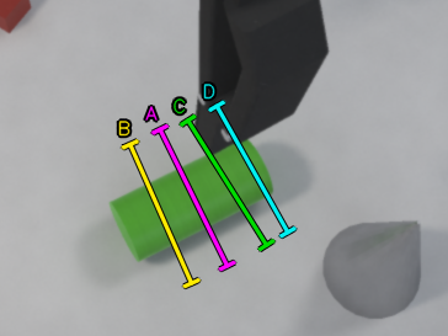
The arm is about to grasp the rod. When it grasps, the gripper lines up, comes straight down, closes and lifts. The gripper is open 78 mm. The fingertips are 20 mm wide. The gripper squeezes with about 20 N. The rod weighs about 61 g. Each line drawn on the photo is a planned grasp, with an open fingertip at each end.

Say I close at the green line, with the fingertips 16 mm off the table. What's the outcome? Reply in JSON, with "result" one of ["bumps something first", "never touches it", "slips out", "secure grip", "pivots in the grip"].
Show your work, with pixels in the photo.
Open fingertips: (187, 120) and (266, 245)
Way in: clear.
The fingers overlap it by 17 mm from their tips.
Width at the pads: 34 mm
Once gripped, the pads press on it about 5° from head-on.
Weight: about 61 g
Center of mass: (191, 198), 21 mm horizontally from the middle of where it's gripped
The pads can hold that.
Answer: {"result": "secure grip"}
